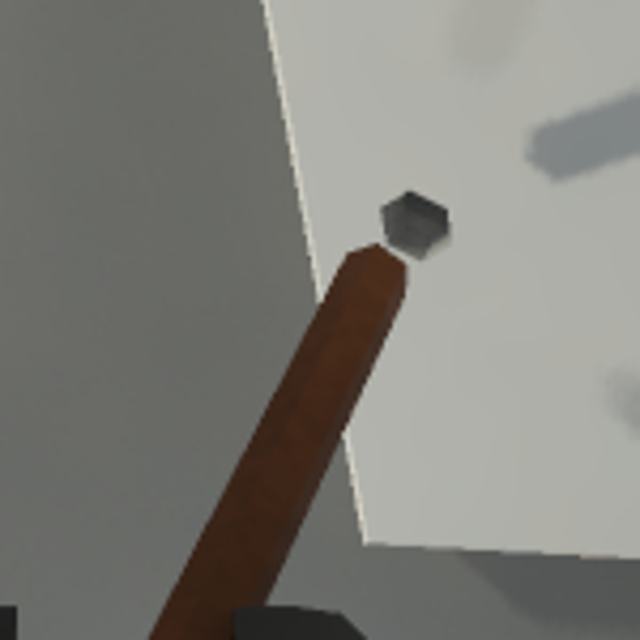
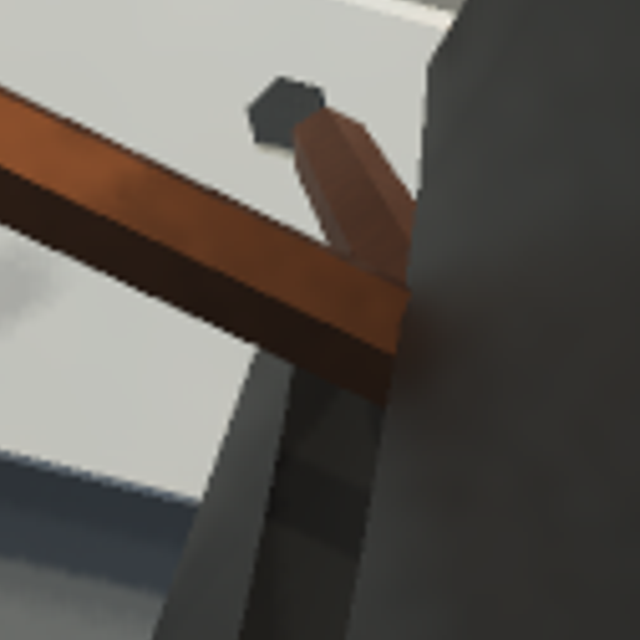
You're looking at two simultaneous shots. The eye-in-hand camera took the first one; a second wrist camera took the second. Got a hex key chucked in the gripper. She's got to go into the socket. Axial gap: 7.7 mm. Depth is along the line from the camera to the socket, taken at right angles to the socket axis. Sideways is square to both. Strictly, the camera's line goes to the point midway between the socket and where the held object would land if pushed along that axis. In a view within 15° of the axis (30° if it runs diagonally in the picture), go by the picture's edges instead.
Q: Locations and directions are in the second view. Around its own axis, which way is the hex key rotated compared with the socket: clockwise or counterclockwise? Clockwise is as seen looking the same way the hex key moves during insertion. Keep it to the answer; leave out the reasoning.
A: Clockwise

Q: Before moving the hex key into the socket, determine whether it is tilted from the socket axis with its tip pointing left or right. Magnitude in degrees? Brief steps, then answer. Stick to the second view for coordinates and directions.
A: Tip at [328, 145]
30 mm back along its center line: [390, 258]
If it were straight, that would be at [407, 260]
The difference has a component of 16.7 px left
At about 27.05 px/mm, that's 16.7 / 27.05 = 0.6 mm
Its rear end leans asin(0.6 / 30) = 1° that way, so its tip points right
Answer: Right, 1°

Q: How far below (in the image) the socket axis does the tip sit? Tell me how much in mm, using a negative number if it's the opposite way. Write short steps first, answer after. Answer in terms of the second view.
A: Tip at [328, 145], socket at [289, 119]
Gap along the axis ≈ 7.7 mm
Pushed straight in, it lands at [313, 123]
Its miss has a component of 4.6 px down in the image
Scale that way ≈ 19.81 px/mm
Offset = 4.6 / 19.81 = 0.2 mm
Answer: 0.2

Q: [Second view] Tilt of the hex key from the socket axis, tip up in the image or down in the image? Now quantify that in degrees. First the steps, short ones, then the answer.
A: Tip at [328, 145]
30 mm back along its center line: [390, 258]
If it were straight, that would be at [407, 260]
The difference has a component of 2.6 px up in the image
At about 27.02 px/mm, that's 2.6 / 27.02 = 0.1 mm
Its rear end leans asin(0.1 / 30) = 0° that way
Answer: 0°
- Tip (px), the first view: [377, 272]
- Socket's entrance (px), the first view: [416, 226]
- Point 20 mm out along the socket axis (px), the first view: [320, 417]
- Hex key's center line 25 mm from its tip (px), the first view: [238, 558]
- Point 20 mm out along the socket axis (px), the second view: [327, 180]
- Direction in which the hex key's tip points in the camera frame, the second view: [-0.10, -0.14, 0.98]
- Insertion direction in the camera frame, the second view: [-0.12, -0.15, 0.98]
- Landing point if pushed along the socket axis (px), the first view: [411, 206]
